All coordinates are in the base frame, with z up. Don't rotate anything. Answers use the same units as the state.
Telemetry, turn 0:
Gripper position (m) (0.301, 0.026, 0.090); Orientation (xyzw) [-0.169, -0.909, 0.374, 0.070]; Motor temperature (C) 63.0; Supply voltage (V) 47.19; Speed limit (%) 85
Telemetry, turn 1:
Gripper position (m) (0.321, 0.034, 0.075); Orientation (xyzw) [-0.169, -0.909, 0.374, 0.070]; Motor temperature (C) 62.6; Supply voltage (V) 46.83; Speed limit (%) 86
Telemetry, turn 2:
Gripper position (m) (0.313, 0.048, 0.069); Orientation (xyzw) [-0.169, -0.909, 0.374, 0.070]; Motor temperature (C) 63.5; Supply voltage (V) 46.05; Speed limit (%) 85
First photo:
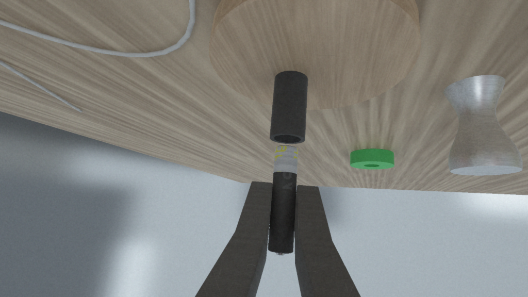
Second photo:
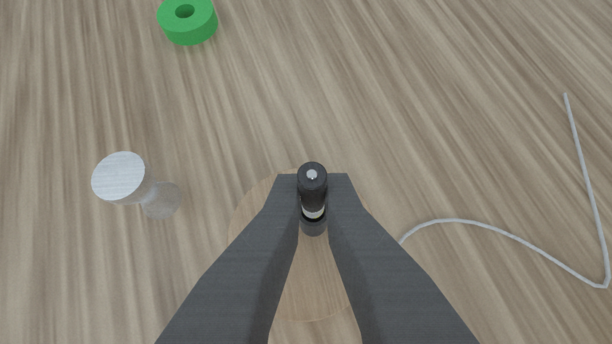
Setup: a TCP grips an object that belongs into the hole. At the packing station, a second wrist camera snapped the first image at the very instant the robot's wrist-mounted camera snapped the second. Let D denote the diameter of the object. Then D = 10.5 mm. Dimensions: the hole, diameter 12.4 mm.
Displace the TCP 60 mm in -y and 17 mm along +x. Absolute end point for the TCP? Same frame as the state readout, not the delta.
(0.330, -0.012, 0.069)
